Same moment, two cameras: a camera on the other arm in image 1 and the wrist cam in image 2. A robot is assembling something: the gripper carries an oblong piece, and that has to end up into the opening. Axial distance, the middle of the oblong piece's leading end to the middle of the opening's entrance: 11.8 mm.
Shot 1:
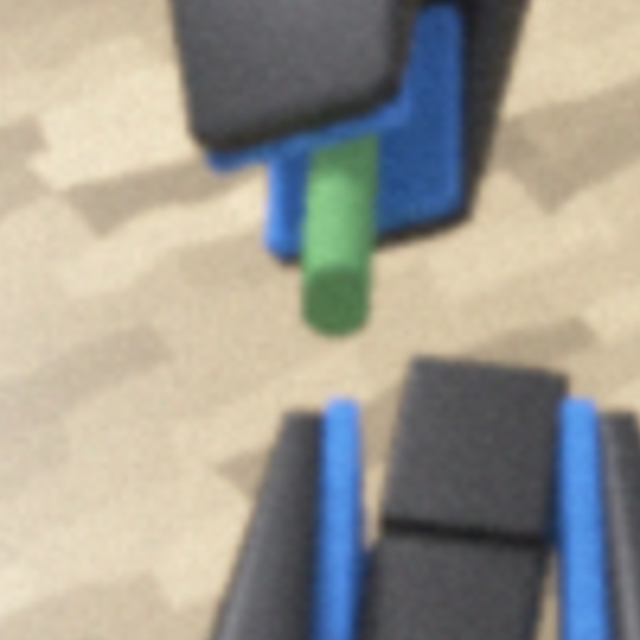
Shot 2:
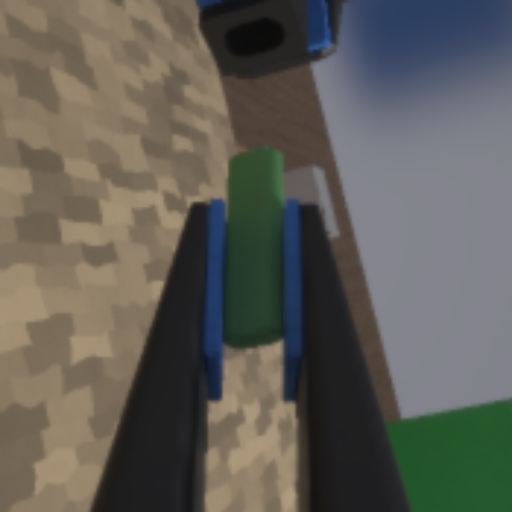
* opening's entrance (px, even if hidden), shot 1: x=488, y=422
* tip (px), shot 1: x=335, y=306
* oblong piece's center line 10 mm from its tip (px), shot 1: x=340, y=209
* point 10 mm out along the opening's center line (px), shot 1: x=507, y=309
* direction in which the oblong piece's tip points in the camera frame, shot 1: [0.00, 0.82, -0.58]
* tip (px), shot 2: x=255, y=158
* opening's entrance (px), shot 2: x=254, y=38
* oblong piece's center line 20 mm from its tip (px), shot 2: x=253, y=270
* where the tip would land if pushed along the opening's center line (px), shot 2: x=256, y=108
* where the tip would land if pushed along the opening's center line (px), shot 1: x=305, y=434
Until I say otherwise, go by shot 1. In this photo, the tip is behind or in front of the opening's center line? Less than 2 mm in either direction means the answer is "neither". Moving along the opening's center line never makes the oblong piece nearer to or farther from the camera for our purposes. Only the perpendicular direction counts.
behind
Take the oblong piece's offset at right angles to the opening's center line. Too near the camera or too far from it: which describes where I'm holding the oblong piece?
Too far from it.
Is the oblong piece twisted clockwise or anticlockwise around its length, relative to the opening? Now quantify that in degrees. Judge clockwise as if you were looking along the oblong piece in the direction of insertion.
anticlockwise, 6°
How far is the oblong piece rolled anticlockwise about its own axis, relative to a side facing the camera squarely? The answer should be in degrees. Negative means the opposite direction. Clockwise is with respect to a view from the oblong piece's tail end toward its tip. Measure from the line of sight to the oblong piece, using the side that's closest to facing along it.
1
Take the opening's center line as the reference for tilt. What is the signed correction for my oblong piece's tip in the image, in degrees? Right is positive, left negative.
-8°
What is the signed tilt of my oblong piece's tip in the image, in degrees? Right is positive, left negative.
8°
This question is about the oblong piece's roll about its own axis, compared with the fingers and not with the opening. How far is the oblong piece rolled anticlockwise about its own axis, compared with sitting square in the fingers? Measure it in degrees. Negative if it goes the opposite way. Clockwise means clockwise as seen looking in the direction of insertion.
27
